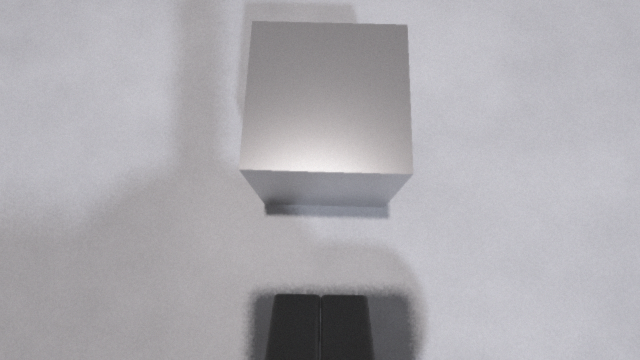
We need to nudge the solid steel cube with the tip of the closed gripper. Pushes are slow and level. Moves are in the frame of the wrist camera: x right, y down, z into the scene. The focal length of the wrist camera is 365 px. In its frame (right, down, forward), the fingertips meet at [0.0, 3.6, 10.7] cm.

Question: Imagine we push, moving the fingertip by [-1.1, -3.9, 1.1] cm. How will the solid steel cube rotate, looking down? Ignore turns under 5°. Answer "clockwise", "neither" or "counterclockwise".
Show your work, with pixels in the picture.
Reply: The push goes from [320, 303] to [285, 170].
In the picture, it goes mostly up.
The center of mass is at [326, 126]. Projected to the push's height, it's at [326, 142].
The push's line passes left of the center of mass.
Pushing up, left of the center of mass, turns it clockwise.
Answer: clockwise

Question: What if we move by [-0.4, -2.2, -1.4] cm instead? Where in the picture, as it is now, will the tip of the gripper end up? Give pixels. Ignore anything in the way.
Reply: [304, 235]
